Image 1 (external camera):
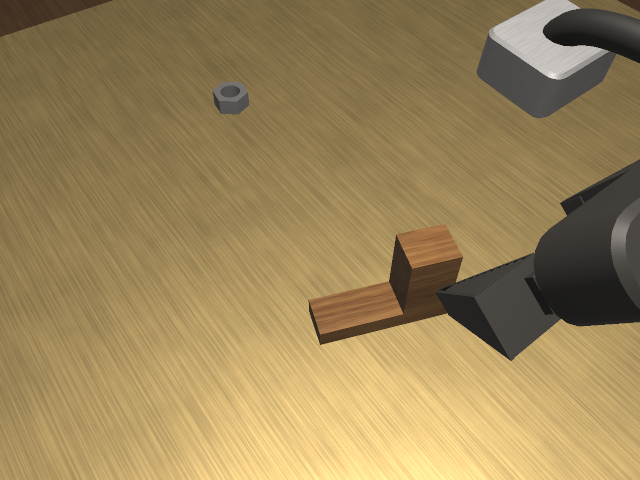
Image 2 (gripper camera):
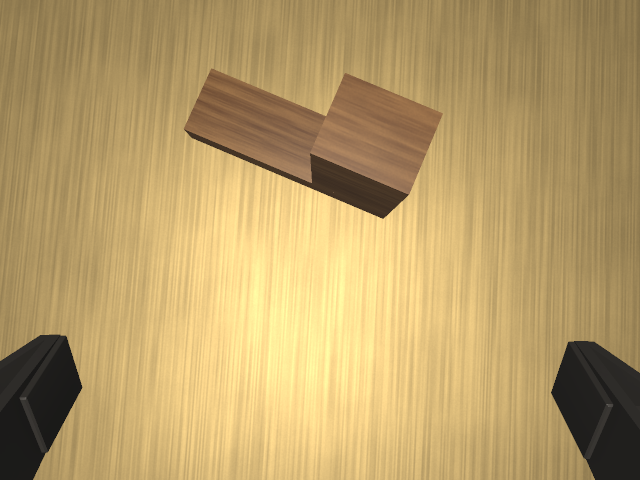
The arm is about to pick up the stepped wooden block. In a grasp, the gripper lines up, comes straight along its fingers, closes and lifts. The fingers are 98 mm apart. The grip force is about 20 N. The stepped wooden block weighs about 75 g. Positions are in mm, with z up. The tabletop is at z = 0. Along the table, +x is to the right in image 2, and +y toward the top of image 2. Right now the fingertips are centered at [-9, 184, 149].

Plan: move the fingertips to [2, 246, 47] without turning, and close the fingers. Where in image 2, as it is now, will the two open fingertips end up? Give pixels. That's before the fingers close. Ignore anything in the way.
[225, 168] and [463, 171]

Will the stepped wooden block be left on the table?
No.

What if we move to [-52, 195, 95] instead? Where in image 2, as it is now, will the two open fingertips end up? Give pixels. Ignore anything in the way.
[17, 299] and [335, 303]

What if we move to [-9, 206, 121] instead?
[129, 259] and [505, 264]
